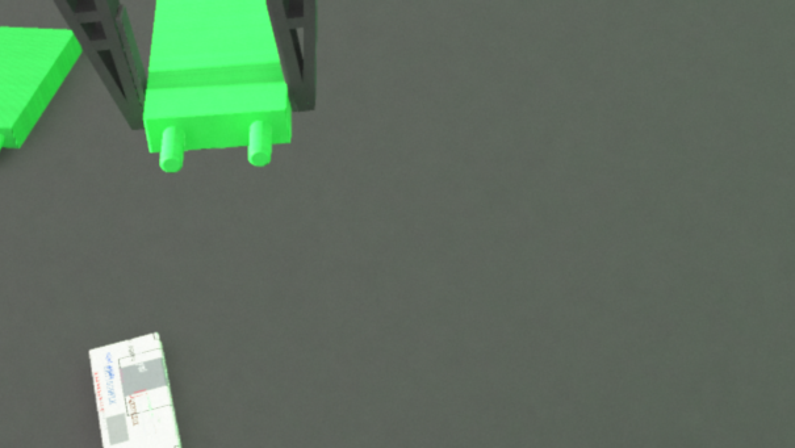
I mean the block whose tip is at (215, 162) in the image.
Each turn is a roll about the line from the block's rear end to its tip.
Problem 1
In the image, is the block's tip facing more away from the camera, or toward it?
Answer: Toward

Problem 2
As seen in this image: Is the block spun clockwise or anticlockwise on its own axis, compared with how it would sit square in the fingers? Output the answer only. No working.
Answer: Clockwise
